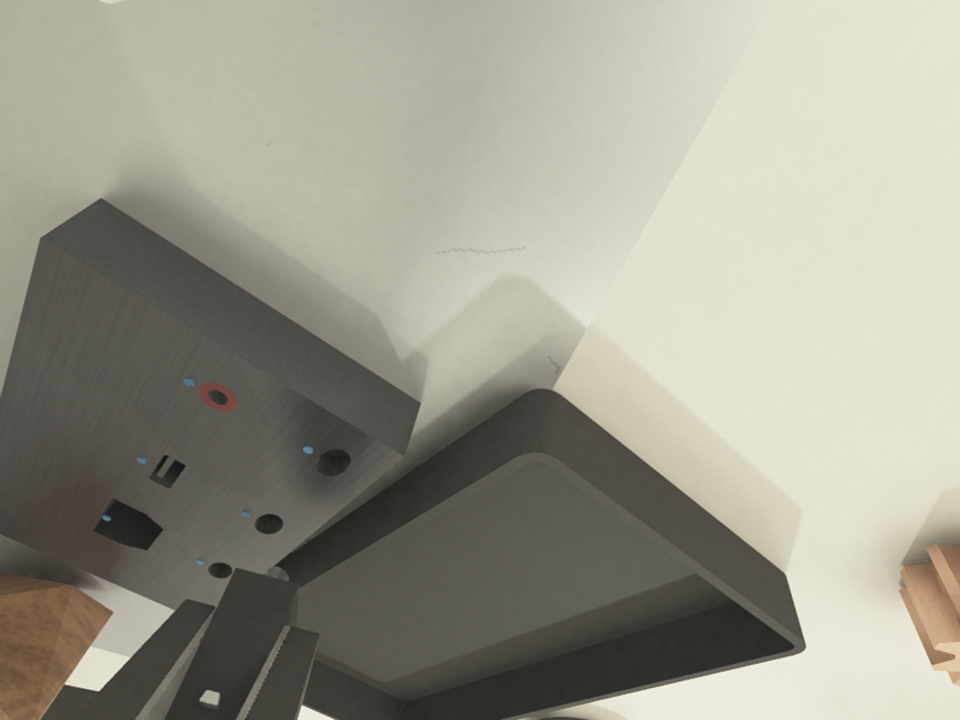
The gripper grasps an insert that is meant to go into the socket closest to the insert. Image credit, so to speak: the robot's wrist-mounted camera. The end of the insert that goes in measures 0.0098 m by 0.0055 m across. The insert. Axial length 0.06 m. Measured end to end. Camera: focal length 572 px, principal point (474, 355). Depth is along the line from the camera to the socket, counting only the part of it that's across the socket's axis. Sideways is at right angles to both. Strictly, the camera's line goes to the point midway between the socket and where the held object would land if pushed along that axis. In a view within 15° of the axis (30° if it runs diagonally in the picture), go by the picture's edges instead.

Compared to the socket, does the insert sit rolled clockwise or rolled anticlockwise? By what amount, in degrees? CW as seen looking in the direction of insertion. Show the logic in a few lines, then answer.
Across its leading end, its midline runs from (266, 574) to (288, 579)
Matched to the socket, that would run from (267, 572) to (287, 581)
So it's rolled about 24° anticlockwise
Final answer: Anticlockwise, 24 deg
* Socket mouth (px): (268, 524)
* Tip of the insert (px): (277, 577)
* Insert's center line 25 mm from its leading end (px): (224, 697)
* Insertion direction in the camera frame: [0.15, -0.63, 0.76]
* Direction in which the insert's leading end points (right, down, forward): [0.15, -0.63, 0.76]
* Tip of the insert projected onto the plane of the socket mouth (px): (297, 533)
